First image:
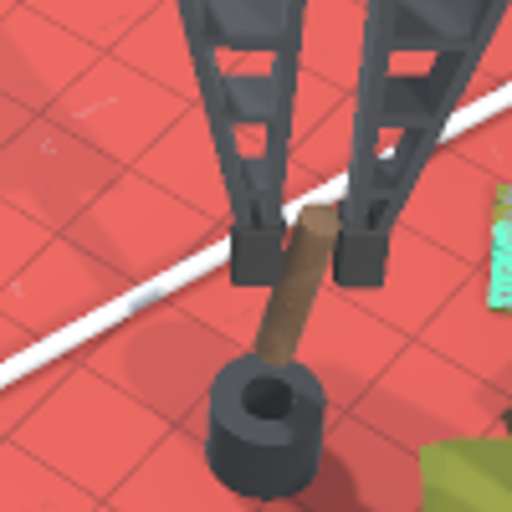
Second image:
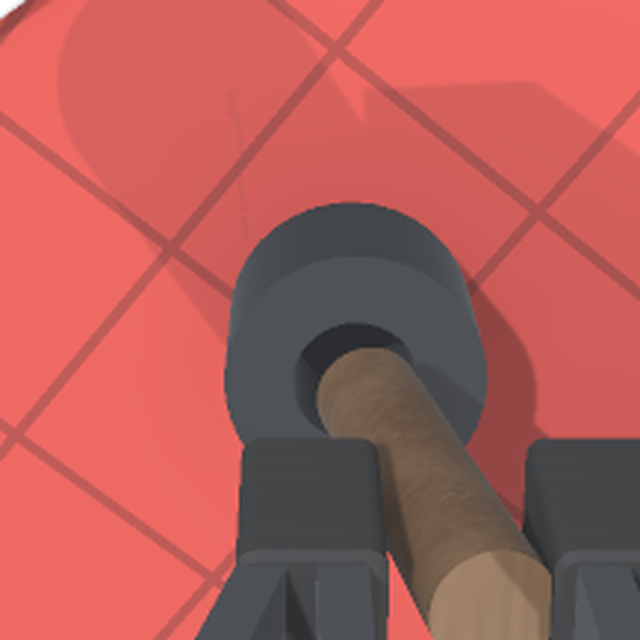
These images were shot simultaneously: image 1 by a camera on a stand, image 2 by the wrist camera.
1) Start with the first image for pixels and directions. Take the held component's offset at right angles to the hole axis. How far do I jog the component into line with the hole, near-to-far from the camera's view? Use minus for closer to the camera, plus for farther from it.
-2.9 mm
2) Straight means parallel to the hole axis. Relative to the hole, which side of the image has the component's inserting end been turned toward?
Left
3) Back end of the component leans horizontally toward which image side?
Right
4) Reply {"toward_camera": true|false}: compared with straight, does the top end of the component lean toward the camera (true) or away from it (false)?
{"toward_camera": false}
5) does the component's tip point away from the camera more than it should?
no
